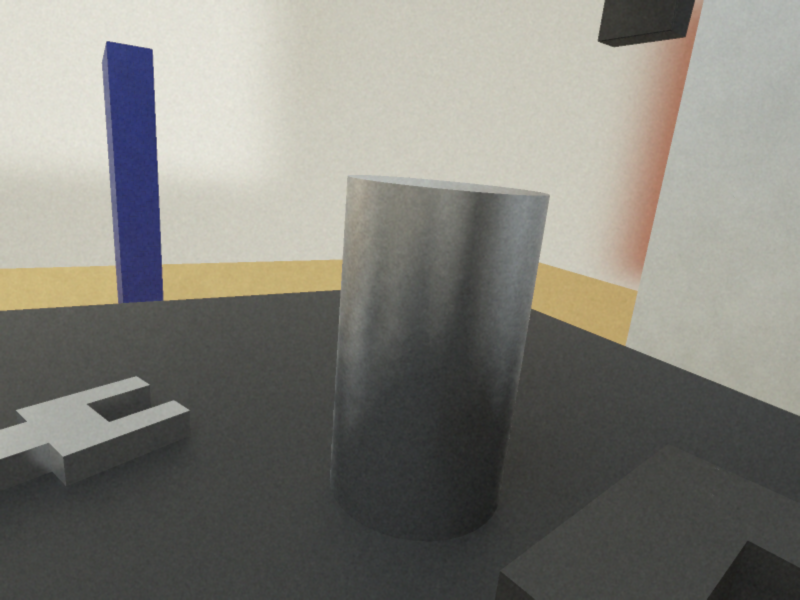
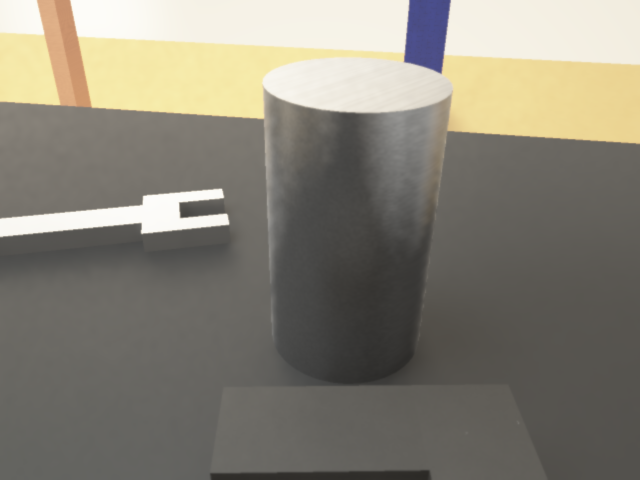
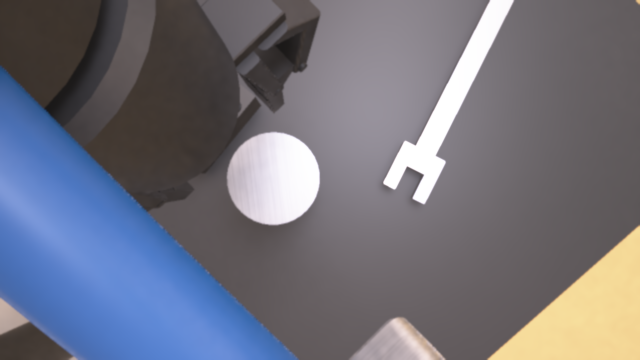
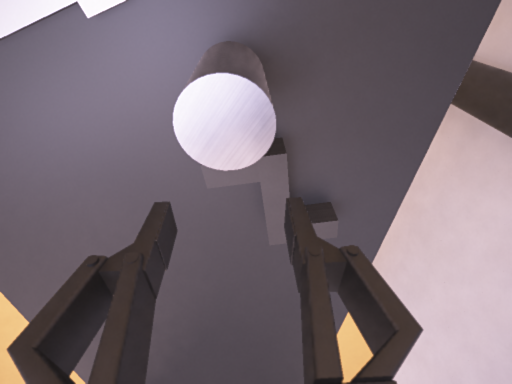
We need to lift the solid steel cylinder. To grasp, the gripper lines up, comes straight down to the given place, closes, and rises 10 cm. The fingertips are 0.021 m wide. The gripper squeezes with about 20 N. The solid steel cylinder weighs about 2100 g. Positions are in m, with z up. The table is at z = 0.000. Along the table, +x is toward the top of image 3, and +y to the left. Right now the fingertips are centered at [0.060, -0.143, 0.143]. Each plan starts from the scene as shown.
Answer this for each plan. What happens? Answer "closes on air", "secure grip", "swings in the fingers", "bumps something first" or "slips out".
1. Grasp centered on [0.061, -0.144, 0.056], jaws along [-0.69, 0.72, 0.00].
slips out
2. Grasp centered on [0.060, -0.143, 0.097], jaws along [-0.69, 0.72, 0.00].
slips out
